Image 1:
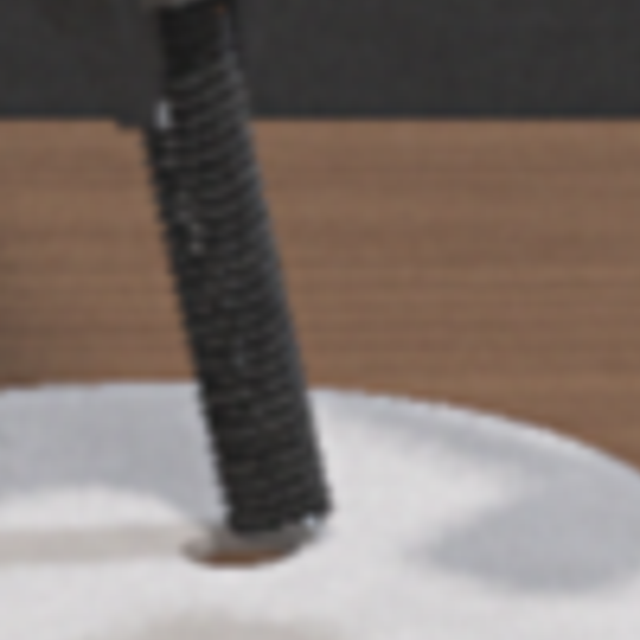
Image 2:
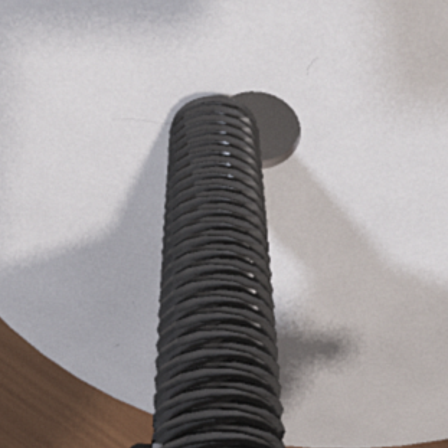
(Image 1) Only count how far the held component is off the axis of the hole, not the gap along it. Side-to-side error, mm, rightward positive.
5.8 mm
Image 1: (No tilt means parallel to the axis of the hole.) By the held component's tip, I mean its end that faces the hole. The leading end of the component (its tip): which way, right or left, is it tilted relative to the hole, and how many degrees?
Right, 10°
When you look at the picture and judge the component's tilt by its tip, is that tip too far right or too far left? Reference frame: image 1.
The tip is too far right.
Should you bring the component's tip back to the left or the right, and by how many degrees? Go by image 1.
The left, 10°
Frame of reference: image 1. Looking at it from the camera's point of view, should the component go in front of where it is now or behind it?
front
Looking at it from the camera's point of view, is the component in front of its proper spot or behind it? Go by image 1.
behind
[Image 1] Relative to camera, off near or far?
Far
